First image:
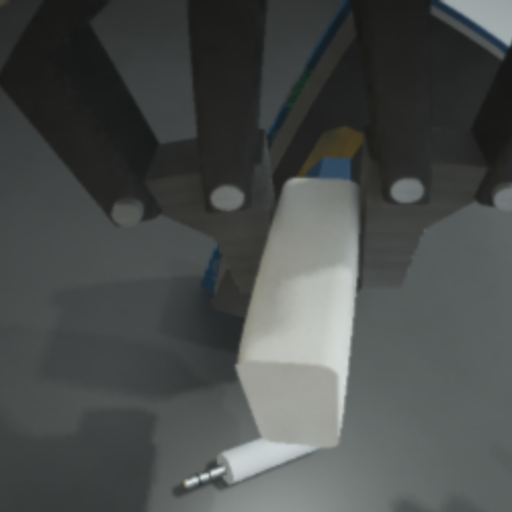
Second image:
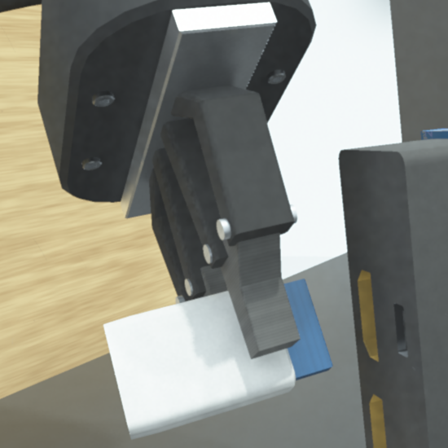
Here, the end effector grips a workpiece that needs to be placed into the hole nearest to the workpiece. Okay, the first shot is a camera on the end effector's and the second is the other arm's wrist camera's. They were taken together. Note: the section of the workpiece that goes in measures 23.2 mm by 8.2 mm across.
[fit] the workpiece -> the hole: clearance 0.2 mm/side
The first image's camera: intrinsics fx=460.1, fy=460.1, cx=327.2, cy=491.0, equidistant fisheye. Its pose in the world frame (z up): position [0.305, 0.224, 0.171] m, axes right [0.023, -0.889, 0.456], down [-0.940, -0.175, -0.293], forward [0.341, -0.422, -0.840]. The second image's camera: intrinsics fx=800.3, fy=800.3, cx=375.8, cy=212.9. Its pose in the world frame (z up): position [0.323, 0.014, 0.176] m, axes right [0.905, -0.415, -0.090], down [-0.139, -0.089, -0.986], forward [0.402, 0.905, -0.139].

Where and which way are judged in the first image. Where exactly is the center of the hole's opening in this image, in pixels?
(324, 166)
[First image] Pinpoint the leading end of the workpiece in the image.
(329, 202)
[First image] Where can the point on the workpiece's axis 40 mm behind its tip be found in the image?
(302, 360)
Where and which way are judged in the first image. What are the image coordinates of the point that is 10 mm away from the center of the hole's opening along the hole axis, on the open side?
(323, 189)
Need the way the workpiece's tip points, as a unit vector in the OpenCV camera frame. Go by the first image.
[0.11, -0.95, 0.29]
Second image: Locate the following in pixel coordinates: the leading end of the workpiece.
(316, 325)
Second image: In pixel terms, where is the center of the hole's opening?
(367, 314)
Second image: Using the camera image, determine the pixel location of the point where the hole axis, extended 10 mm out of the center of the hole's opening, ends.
(332, 321)
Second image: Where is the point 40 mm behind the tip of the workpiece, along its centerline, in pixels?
(156, 371)
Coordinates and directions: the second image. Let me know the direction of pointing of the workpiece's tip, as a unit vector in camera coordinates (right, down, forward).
[0.91, -0.22, 0.34]
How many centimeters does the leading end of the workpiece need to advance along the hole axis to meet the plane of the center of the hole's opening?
1.5 cm
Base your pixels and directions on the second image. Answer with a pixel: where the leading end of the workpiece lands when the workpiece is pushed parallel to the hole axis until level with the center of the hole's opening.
(369, 314)
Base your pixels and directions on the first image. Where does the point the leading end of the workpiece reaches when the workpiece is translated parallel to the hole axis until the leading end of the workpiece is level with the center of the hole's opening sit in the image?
(329, 167)
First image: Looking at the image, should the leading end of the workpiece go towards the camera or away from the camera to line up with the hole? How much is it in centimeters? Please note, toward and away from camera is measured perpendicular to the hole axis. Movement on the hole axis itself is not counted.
0.0 cm
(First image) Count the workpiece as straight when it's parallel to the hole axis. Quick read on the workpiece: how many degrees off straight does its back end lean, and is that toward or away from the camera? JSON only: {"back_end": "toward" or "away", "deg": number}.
{"back_end": "away", "deg": 3}
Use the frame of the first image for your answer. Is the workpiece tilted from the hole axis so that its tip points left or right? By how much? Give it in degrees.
Right, 6 degrees
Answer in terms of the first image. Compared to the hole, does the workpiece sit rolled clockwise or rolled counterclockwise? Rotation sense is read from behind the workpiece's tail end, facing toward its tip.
Counterclockwise
